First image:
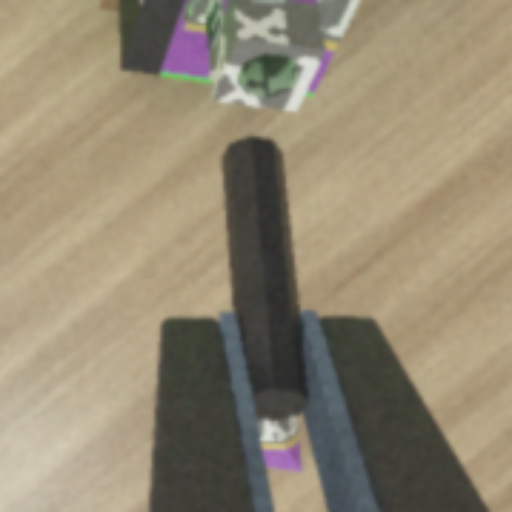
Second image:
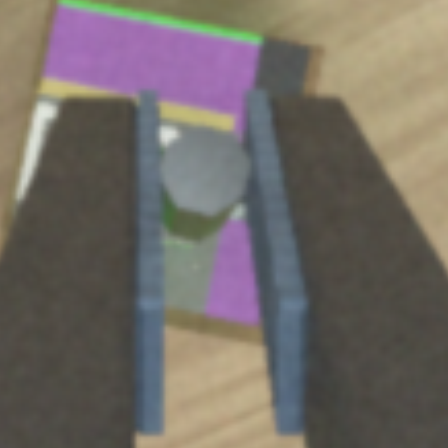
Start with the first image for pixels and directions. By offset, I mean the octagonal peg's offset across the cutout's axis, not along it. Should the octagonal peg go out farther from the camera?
Yes
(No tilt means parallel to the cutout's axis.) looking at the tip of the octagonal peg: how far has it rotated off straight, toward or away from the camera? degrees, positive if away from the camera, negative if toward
-2°
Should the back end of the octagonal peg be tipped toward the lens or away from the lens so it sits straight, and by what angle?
Toward the lens, 2°
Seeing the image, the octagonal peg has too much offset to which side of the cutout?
The left
